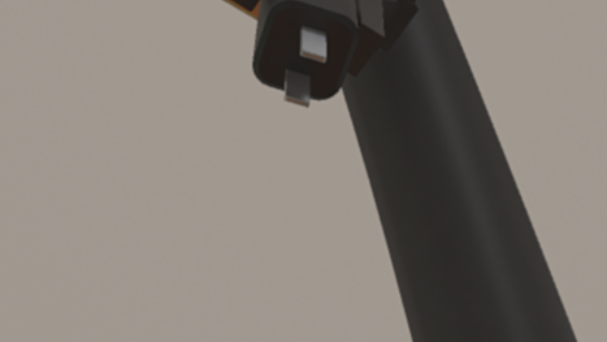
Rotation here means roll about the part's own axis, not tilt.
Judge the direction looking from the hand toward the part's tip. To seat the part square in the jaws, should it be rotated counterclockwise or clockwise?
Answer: counterclockwise
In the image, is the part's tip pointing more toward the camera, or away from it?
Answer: toward
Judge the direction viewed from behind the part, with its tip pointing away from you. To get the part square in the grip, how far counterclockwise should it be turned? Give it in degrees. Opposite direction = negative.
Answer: +15
